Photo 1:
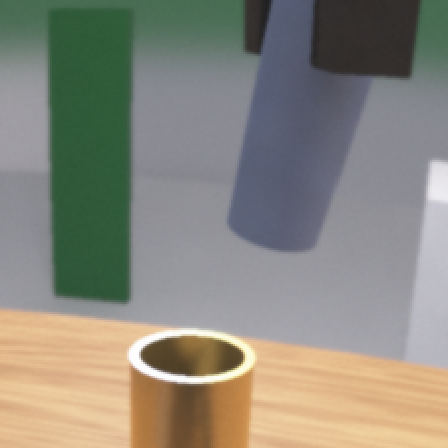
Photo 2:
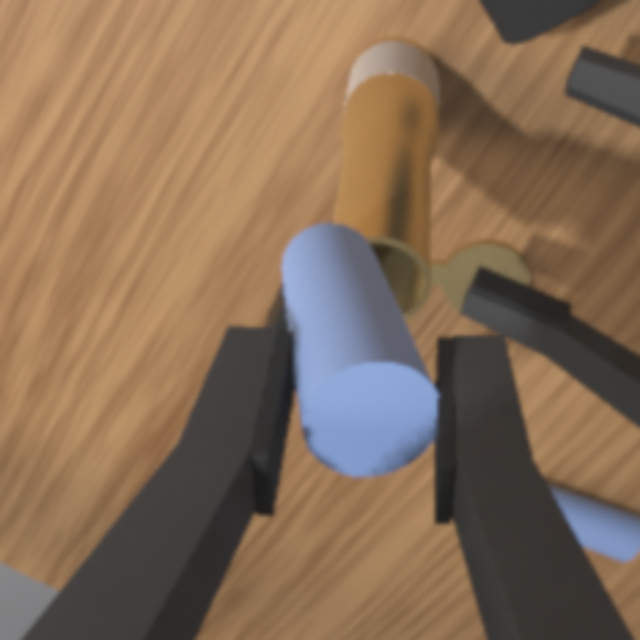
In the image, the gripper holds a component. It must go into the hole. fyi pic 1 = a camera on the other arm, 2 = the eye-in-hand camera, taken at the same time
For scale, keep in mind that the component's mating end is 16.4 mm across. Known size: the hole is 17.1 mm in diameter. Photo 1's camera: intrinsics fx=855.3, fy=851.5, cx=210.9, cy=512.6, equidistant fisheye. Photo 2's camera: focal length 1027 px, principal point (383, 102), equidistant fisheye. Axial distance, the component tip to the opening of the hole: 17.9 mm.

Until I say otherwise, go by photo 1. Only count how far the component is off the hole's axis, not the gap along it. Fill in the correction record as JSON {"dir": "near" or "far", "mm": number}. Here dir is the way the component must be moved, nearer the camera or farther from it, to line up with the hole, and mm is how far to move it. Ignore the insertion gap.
{"dir": "near", "mm": 11.5}

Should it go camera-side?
Yes.

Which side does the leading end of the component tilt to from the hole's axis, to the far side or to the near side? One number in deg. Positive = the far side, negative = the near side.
10

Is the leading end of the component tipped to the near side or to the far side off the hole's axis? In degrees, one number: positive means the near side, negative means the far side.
-10

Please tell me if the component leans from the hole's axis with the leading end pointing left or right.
Left

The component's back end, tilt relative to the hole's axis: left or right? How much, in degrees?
10 degrees right

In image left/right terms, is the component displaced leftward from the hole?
No
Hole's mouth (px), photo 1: (192, 354)
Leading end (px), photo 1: (272, 230)
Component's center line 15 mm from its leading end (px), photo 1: (295, 146)
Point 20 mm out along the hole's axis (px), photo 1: (196, 232)
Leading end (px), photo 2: (328, 265)
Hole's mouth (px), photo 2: (377, 282)
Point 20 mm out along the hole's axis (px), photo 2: (371, 348)
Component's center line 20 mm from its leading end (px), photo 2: (345, 325)
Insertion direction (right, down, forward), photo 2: [0.04, -0.39, 0.92]
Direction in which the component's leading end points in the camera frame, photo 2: [-0.17, -0.29, 0.94]
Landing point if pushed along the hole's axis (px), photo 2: (337, 211)
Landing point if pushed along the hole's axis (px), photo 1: (265, 331)
